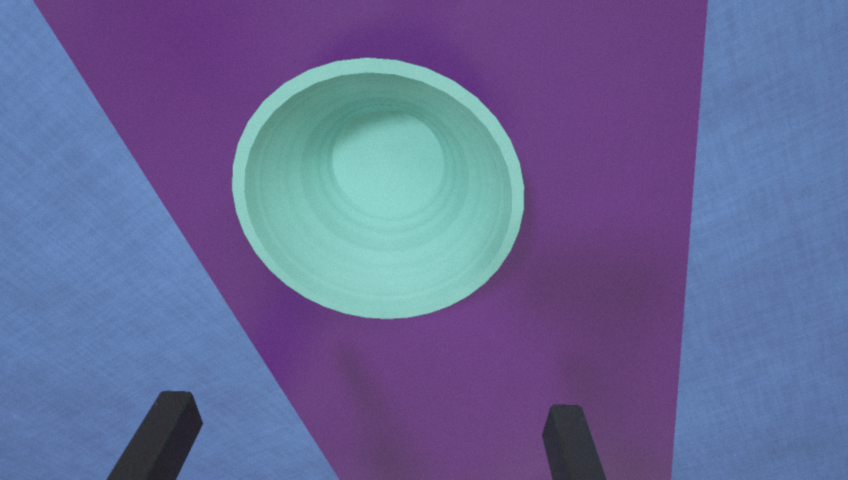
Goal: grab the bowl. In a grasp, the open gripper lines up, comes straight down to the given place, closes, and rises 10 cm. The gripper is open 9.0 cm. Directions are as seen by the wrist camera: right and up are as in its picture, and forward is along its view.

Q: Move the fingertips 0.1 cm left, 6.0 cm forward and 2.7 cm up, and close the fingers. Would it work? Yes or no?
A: No
